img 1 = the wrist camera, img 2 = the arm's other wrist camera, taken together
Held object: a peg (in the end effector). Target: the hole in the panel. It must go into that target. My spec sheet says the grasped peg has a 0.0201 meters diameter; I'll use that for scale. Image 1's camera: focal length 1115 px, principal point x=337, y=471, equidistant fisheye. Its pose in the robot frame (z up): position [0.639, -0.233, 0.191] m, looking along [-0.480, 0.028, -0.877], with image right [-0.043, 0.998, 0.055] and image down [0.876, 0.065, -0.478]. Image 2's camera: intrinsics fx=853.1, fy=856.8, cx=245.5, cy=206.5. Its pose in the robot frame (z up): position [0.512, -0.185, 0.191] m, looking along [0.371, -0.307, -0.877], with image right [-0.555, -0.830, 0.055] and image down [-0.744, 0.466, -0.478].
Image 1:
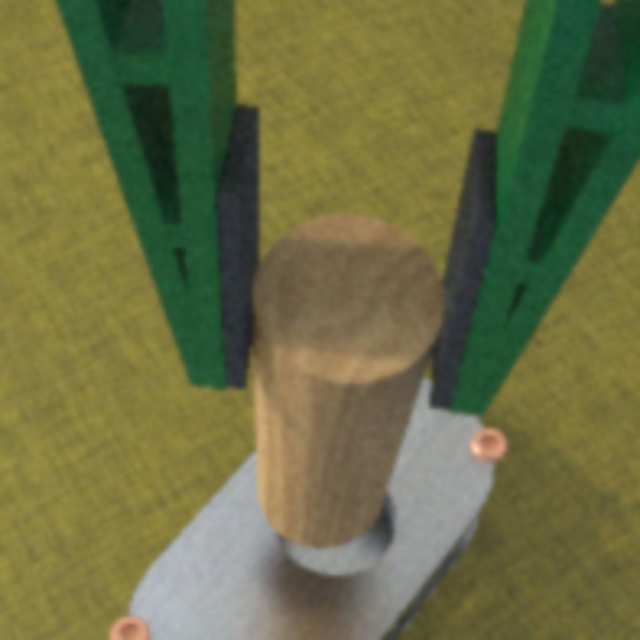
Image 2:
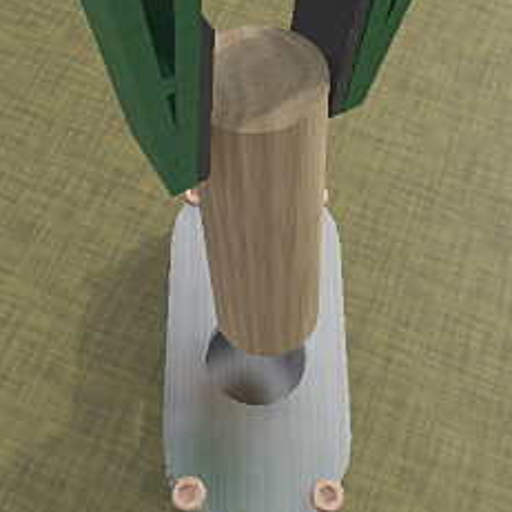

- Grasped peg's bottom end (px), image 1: x=321, y=487
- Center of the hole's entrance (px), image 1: x=335, y=518
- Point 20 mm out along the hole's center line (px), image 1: x=342, y=461
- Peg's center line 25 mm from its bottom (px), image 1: x=329, y=429
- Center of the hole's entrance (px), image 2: x=256, y=355
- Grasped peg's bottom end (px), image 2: x=267, y=309
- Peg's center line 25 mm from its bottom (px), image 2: x=263, y=238
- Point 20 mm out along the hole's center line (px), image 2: x=263, y=320
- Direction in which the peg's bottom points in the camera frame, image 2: [0.05, 0.59, 0.81]
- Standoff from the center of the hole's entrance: 16 mm
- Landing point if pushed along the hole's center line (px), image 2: x=261, y=337
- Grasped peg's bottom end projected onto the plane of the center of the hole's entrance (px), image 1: x=317, y=530

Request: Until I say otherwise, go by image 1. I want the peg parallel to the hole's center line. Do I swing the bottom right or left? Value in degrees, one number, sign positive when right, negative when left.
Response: 1

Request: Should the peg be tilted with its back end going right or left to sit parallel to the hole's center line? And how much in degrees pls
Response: Left, 1 degree

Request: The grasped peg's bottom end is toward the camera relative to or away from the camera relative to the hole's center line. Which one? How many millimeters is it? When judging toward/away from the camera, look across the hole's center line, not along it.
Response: Toward, 3 mm

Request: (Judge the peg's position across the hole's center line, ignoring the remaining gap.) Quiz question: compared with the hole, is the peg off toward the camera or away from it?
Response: Toward it

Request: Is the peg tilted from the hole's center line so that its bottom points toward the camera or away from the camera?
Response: Away

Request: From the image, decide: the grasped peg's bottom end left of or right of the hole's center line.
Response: Left

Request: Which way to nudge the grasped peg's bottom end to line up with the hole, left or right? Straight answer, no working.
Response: Right
